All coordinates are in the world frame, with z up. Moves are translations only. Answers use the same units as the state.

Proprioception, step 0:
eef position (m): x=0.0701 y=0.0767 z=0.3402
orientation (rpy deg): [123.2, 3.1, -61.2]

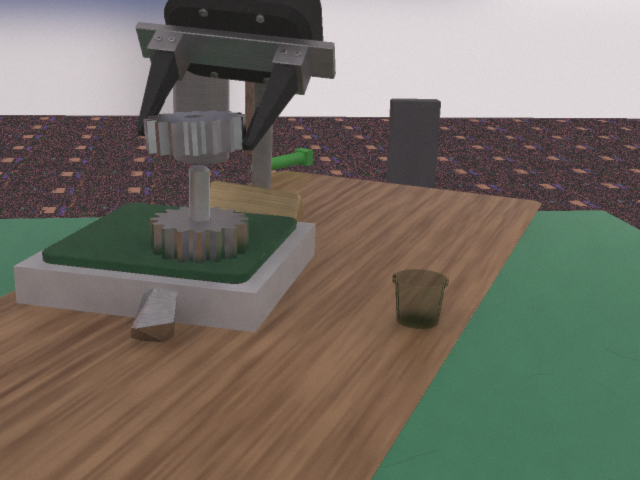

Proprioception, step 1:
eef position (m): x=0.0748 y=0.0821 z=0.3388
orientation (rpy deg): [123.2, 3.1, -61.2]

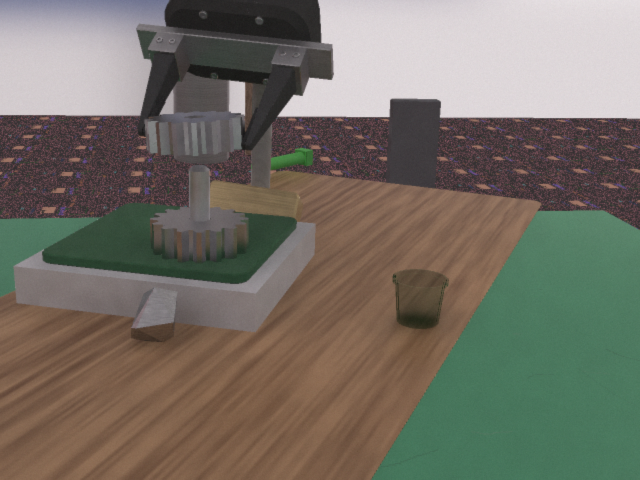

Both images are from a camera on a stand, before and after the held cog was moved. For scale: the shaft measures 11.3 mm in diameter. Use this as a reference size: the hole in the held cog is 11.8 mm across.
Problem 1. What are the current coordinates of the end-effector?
x=0.0748 y=0.0821 z=0.3388

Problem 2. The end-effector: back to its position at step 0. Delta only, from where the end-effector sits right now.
x=-0.0047 y=-0.0054 z=0.0014

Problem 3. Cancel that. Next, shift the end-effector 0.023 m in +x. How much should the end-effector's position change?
x=0.0230 y=0.0000 z=0.0000
